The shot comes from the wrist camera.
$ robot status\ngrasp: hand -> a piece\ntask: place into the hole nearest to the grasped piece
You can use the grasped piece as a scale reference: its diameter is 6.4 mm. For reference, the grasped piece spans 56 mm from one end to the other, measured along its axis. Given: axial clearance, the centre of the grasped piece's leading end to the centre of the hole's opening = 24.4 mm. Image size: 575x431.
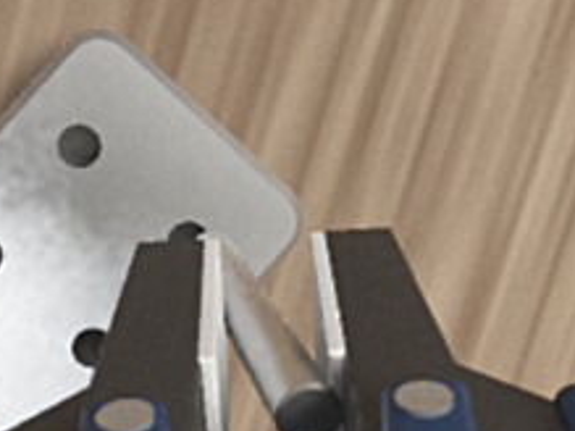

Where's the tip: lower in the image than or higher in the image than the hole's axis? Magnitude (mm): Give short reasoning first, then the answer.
Tip at (211, 253), hole at (188, 242)
Gap along the axis ≈ 24.4 mm
Pushed straight in, it lands at (193, 224)
Its miss has a component of 18.2 px up in the image
Scale that way ≈ 6.23 px/mm
Offset = 18.2 / 6.23 = 2.9 mm
=> 2.9 mm higher

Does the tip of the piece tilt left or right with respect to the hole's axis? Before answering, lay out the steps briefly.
Tip at (211, 253)
50 mm back along its center line: (294, 391)
If it were straight, that would be at (274, 355)
The difference has a component of 20.3 px right
At about 10.38 px/mm, that's 20.3 / 10.38 = 2.0 mm
Its rear end leans asin(2.0 / 50) = 2° that way, so its tip points left
=> left

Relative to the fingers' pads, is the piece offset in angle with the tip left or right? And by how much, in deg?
11° left

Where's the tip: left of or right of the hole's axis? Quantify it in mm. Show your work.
Tip at (211, 253), hole at (188, 242)
Gap along the axis ≈ 24.4 mm
Pushed straight in, it lands at (193, 224)
Its miss has a component of 5.0 px right
Scale that way ≈ 6.31 px/mm
Offset = 5.0 / 6.31 = 0.8 mm
=> 0.8 mm right

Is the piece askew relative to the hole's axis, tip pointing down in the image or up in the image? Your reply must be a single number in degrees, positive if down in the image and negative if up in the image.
-4

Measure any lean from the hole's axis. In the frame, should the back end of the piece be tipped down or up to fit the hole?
up

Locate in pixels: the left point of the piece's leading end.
(191, 254)

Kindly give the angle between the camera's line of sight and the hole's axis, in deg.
12

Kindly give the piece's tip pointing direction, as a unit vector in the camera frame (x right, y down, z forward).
[-0.20, -0.26, 0.95]

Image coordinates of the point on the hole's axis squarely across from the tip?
(205, 274)

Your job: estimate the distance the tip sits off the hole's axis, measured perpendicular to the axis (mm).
3.0

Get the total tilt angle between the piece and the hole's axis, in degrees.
5
